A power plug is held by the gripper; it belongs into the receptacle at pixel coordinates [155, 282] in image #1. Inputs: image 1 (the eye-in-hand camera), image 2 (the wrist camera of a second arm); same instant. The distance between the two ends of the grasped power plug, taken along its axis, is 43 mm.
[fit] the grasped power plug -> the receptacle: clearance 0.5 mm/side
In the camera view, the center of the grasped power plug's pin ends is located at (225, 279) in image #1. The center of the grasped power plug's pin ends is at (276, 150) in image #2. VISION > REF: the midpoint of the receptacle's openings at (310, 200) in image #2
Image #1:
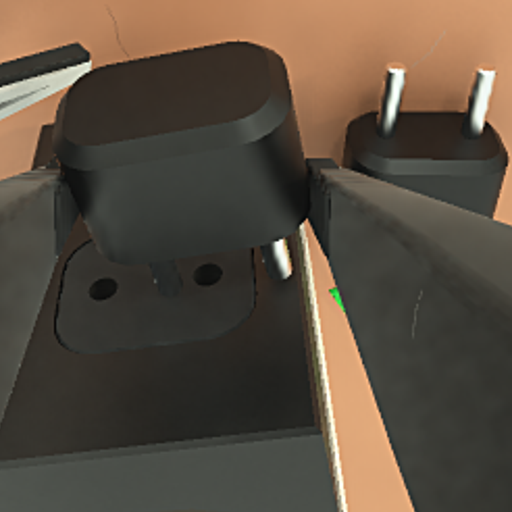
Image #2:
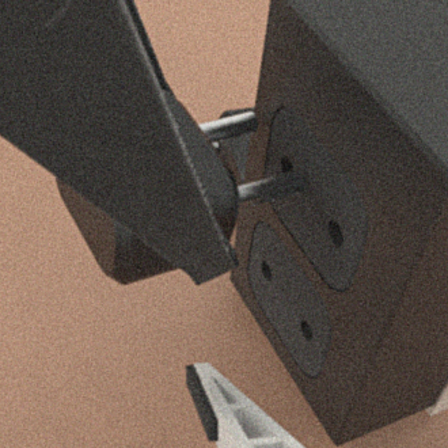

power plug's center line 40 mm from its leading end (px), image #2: (97, 197)
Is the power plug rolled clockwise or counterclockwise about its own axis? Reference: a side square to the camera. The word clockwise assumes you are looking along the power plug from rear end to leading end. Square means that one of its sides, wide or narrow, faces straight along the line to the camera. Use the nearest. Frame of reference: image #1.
clockwise
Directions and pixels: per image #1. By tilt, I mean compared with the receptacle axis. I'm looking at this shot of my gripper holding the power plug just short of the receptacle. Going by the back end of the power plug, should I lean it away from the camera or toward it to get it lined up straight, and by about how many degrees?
Away from the camera, 5°
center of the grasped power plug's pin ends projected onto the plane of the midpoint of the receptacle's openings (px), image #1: (226, 284)
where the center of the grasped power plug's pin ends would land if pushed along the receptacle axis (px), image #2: (281, 149)
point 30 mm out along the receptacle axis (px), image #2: (174, 245)
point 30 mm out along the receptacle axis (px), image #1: (113, 151)
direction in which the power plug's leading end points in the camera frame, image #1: [0.23, 0.75, 0.61]
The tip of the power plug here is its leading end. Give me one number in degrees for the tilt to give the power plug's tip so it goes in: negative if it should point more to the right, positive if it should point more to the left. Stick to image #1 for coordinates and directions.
+2°
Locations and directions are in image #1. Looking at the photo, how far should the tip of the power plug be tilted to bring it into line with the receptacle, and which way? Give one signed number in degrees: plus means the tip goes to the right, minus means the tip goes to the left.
-2°
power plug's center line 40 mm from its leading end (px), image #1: (170, 107)
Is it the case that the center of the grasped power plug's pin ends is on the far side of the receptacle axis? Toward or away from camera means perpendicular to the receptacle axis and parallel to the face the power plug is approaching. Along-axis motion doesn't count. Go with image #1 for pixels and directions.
no
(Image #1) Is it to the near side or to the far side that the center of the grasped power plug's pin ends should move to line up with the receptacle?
far side
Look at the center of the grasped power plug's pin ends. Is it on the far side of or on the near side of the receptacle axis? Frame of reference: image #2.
far side
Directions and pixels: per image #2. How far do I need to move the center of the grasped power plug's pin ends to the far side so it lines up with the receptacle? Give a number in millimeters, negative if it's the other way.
-6
